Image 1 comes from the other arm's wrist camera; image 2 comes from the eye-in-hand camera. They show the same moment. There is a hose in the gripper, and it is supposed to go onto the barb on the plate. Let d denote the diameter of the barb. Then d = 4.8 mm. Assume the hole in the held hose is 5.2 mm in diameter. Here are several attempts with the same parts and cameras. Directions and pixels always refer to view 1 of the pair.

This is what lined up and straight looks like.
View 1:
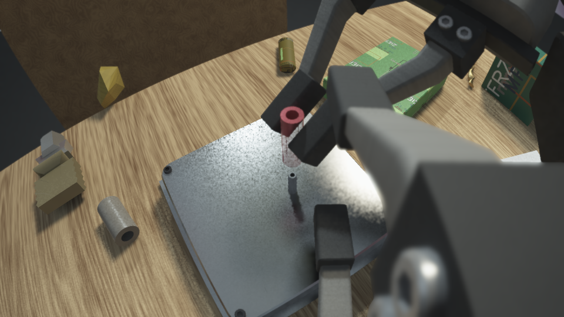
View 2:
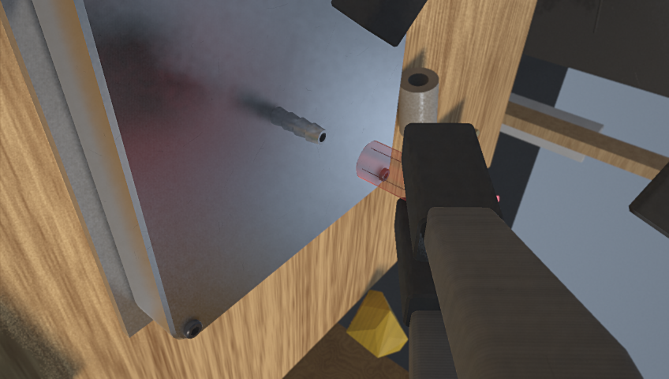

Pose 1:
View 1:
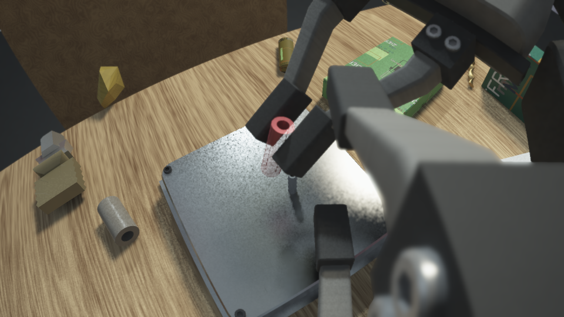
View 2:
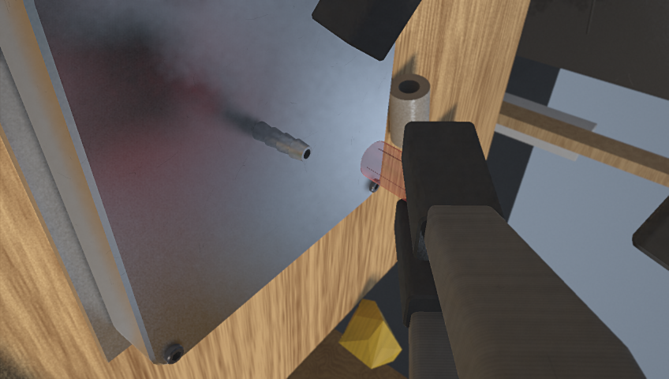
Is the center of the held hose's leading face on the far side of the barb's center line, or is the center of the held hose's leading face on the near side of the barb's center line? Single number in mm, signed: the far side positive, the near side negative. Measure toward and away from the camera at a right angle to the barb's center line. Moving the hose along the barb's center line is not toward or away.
-4
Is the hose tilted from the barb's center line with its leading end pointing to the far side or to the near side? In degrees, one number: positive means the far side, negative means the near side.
-2

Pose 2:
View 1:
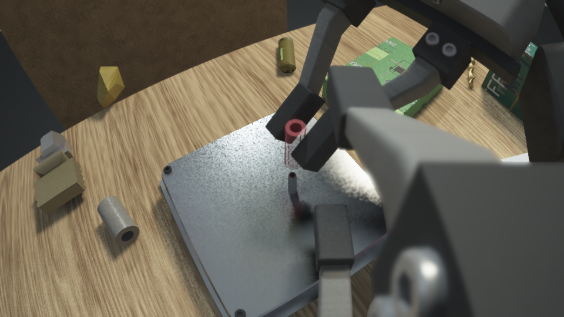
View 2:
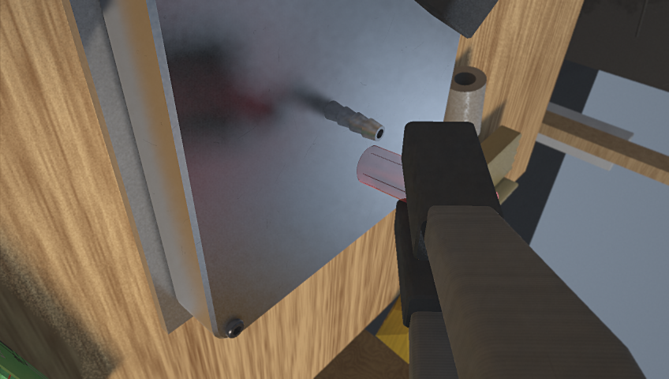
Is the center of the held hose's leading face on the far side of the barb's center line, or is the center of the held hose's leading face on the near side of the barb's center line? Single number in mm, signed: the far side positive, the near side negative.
7
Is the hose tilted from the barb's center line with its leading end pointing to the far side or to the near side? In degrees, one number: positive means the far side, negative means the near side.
5
